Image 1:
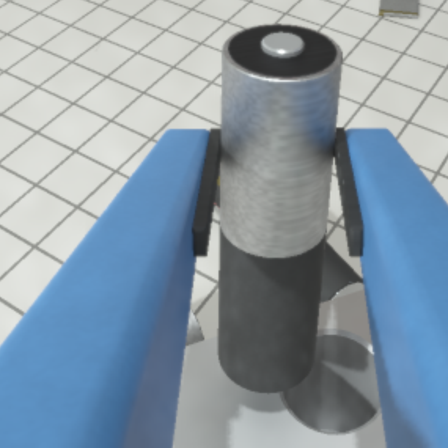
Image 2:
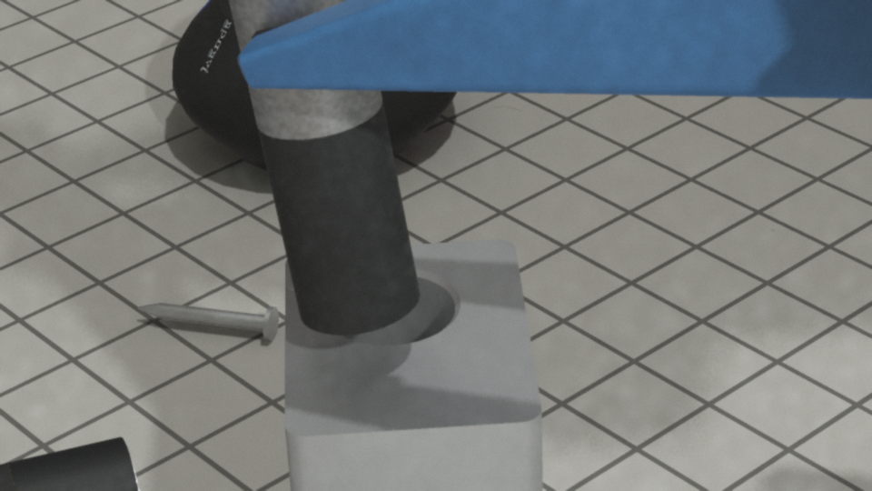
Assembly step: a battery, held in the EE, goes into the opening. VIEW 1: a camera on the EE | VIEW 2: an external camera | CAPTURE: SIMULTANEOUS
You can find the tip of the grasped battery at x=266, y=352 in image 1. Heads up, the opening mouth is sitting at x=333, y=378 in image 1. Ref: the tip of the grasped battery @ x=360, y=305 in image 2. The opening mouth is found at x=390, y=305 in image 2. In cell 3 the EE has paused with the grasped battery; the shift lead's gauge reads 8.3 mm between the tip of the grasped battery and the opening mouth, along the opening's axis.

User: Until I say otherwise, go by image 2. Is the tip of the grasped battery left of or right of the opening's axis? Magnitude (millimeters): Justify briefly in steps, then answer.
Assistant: Tip at x=360, y=305, opening at x=390, y=305
Gap along the axis ≈ 8.3 mm
Pushed straight in, it lands at x=363, y=351
Its miss has a component of 30.1 px left
Scale that way ≈ 6.49 px/mm
Offset = 30.1 / 6.49 = 4.6 mm
Answer: Left, 4.6 mm
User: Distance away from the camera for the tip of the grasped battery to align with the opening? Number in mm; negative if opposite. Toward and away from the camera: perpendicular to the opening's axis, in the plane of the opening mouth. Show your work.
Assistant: Image 2: tip at x=360, y=305, opening at x=390, y=305
Image 1: tip at x=266, y=352, opening at x=333, y=378
Let g be the gap along the axis, d the offset away from image 2's camera, and s the offset to the right in image 2
s ≈ -4.6 mm
In image 2 it looks 0.2 mm out along the axis: 0.83 g + 0.56 d = 0.2
In image 1 it looks -12.8 mm across the axis (right is positive): 0.89 d + 0.46 s = -12.8
Solving: g = 8.3 mm, d = -12.0 mm
Answer: 12.0
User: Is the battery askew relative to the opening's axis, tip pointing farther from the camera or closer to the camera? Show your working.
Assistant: If it were straight, the battery would be seen about 56° from end-on
It's seen about 62° from end-on
Its rear end leans 62 - 56 = 6° farther from the camera, so its tip points closer to the camera
Answer: Closer
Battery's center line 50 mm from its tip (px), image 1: x=278, y=131
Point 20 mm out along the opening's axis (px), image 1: x=337, y=316
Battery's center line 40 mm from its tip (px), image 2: x=308, y=60
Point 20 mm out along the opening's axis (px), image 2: x=384, y=195
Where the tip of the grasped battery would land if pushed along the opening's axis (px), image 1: x=266, y=377
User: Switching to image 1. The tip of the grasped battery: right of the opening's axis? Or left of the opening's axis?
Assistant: Left
